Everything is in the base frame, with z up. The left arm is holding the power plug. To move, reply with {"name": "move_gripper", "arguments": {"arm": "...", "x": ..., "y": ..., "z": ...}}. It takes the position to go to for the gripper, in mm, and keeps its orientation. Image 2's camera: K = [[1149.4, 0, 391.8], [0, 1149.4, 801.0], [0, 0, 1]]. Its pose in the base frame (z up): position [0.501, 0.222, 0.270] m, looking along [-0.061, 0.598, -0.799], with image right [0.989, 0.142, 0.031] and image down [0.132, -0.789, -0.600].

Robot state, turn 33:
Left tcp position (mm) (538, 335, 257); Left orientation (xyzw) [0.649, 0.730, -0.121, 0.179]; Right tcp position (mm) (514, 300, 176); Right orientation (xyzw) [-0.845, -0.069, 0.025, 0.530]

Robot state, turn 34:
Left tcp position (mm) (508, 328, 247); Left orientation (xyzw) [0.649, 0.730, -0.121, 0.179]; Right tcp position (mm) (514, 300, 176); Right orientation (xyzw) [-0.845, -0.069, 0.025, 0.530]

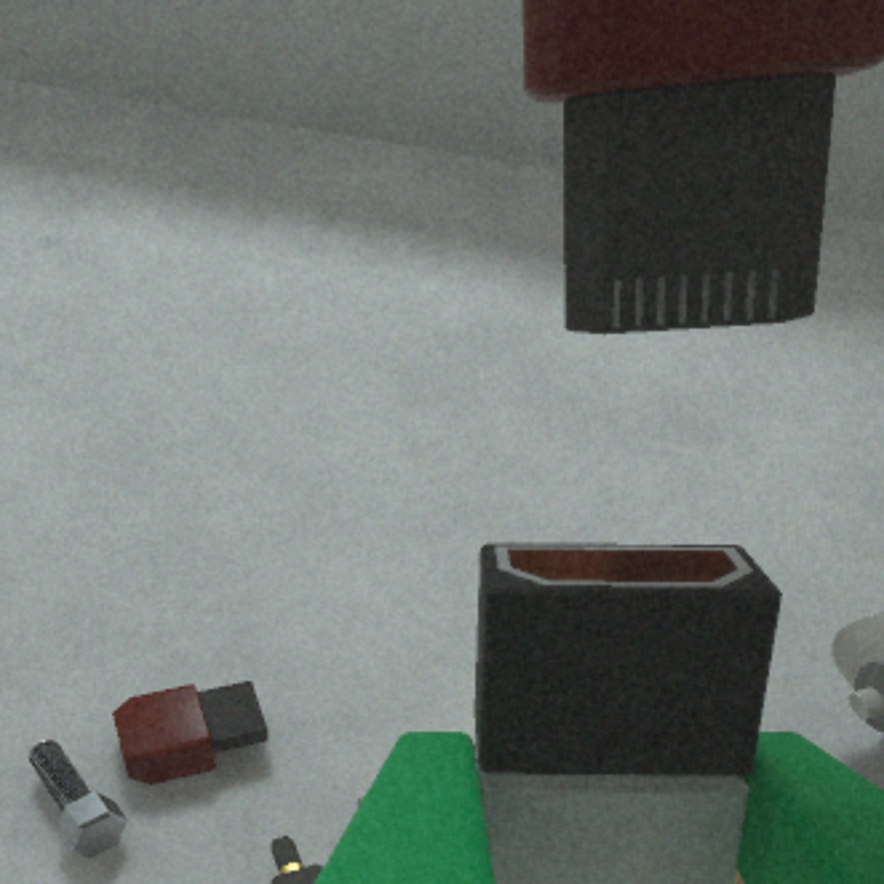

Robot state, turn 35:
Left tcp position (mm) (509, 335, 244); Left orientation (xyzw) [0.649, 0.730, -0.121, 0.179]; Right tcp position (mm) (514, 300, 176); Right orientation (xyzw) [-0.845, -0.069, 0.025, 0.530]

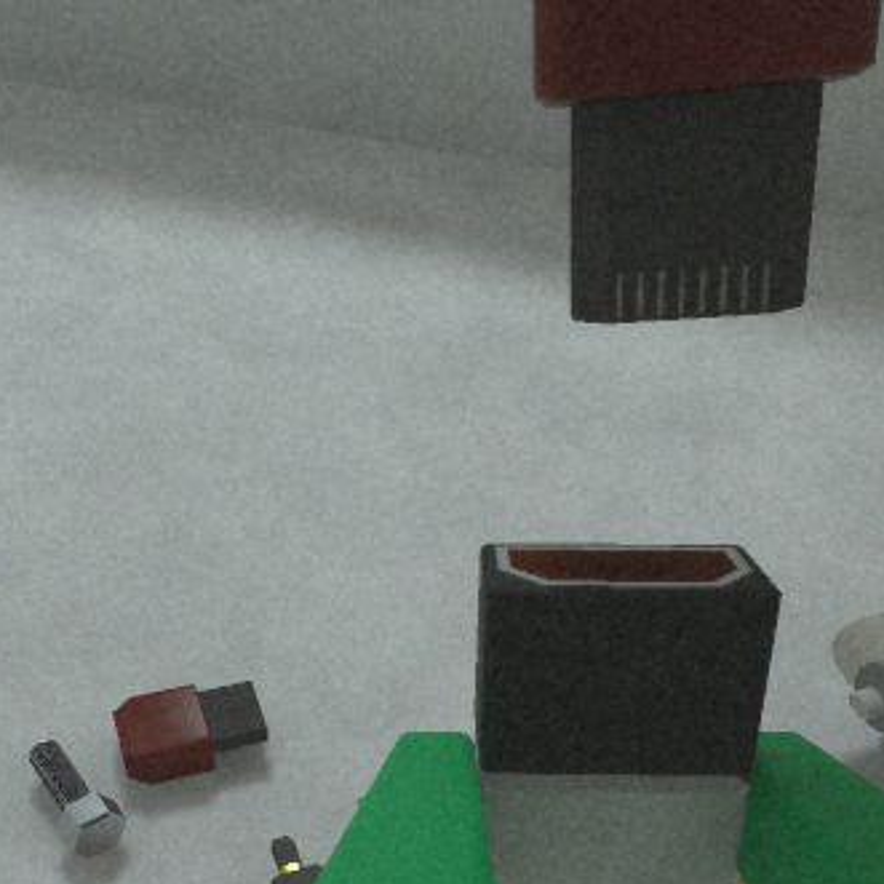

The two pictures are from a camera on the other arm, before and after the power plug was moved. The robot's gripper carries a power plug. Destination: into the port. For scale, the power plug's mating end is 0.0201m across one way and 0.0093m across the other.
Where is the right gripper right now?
(514, 300, 176)
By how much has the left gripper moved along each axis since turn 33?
(-29, 0, -13)
